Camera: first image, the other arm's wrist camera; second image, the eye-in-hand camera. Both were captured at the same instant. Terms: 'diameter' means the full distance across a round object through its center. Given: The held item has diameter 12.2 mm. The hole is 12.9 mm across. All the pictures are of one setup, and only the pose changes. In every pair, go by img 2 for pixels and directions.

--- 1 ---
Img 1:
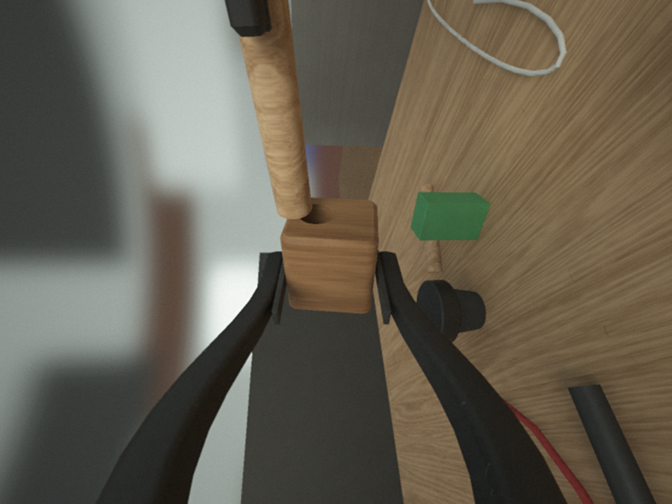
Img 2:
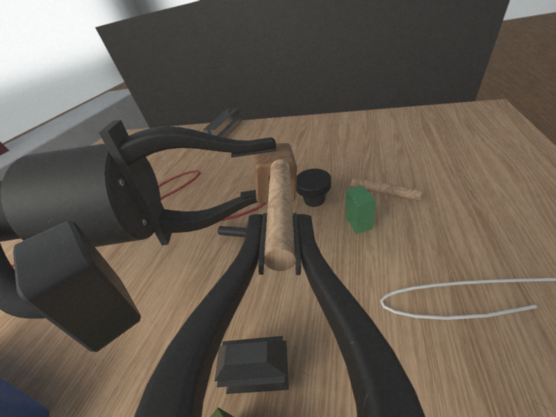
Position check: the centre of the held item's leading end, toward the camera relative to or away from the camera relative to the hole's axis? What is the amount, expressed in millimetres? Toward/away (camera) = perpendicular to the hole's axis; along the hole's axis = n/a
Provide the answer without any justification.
toward, 8 mm
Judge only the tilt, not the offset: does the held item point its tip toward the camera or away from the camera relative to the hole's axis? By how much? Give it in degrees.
away, 2.7°
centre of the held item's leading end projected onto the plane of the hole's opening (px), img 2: (280, 167)
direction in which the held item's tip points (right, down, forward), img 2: [0.02, -0.59, 0.81]

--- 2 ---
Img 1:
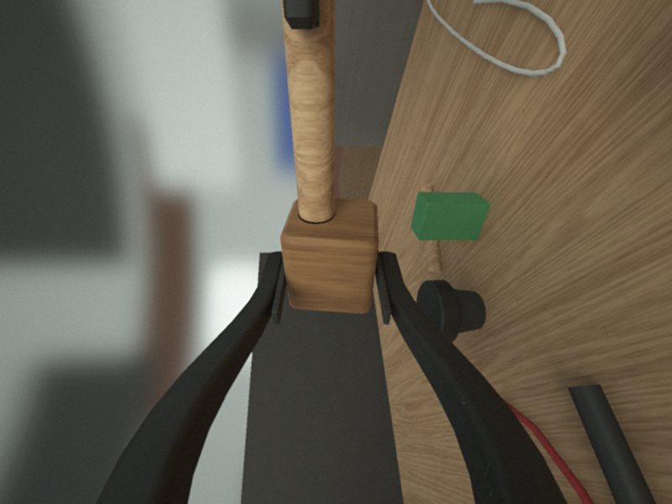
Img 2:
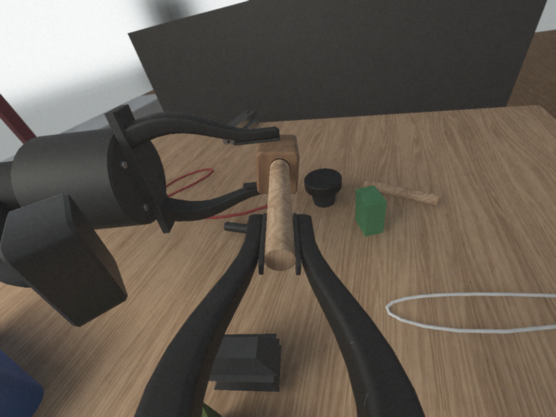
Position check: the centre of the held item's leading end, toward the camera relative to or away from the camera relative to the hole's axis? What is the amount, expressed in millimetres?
0 mm
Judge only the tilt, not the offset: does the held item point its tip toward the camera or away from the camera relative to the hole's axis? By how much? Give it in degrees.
0.0°
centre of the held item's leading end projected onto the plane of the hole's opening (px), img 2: (279, 167)
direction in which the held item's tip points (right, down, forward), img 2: [0.01, -0.59, 0.81]

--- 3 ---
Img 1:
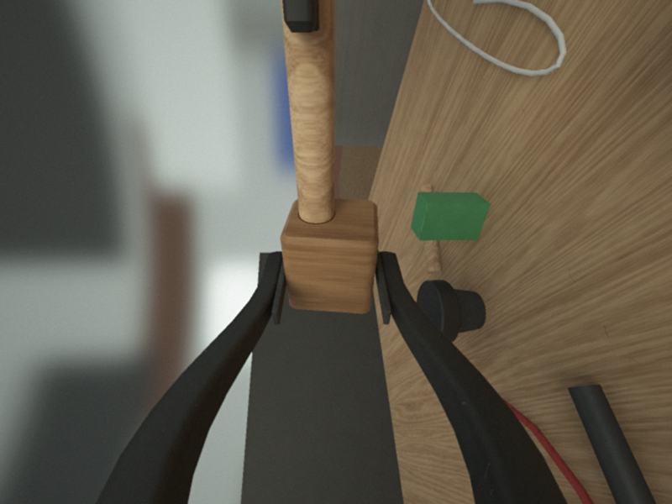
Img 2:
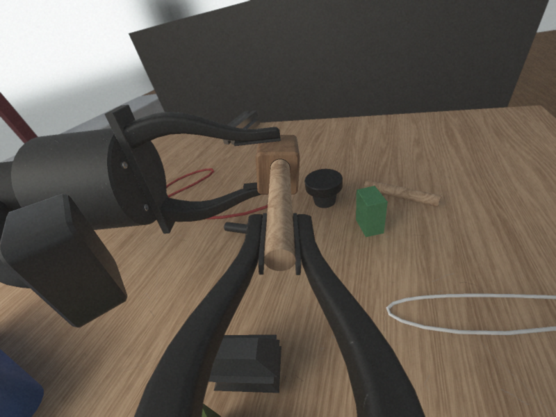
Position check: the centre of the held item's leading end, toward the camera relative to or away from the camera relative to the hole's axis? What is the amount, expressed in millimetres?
0 mm
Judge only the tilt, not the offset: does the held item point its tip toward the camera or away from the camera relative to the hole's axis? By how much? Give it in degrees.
0.0°
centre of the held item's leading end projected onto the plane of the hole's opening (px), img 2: (280, 168)
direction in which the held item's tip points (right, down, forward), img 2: [0.02, -0.59, 0.81]

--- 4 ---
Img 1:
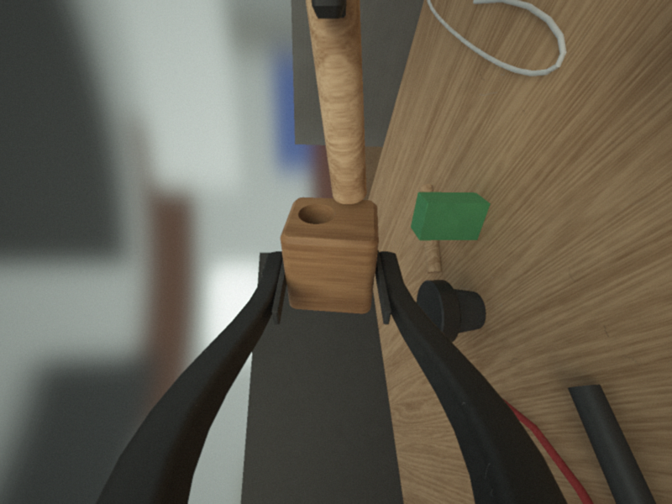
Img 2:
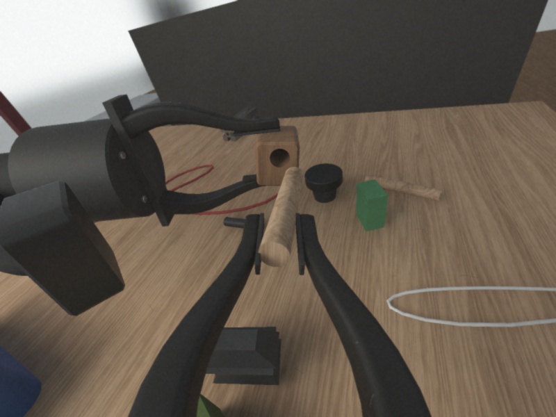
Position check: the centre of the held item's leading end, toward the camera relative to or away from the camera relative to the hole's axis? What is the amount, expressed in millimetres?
away, 11 mm
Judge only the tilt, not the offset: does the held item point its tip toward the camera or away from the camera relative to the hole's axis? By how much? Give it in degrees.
away, 6.1°
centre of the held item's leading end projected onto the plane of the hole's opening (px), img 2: (294, 173)
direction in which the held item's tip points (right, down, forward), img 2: [0.17, -0.50, 0.85]
